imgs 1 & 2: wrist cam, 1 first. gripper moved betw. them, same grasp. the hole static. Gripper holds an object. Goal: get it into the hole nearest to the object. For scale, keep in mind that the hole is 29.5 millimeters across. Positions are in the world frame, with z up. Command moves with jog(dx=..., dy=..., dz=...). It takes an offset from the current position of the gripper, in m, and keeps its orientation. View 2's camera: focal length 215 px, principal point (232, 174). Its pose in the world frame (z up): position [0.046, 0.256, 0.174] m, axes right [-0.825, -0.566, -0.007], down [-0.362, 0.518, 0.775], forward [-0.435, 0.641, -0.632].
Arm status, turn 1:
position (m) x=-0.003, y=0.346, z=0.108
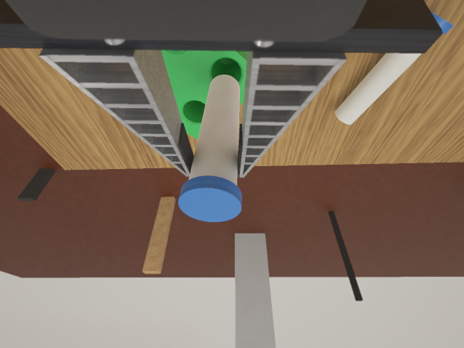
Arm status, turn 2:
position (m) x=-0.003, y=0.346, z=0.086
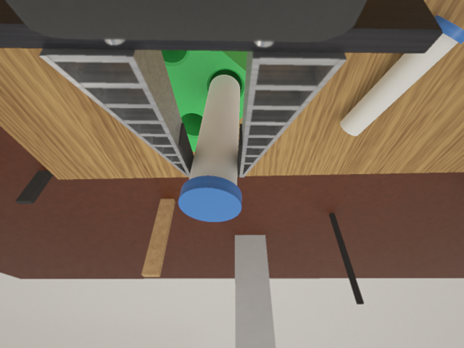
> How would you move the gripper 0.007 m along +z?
jog(dx=0.000, dy=0.000, dz=0.007)
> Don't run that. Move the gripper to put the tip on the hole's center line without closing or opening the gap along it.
jog(dx=0.000, dy=-0.002, dz=0.000)
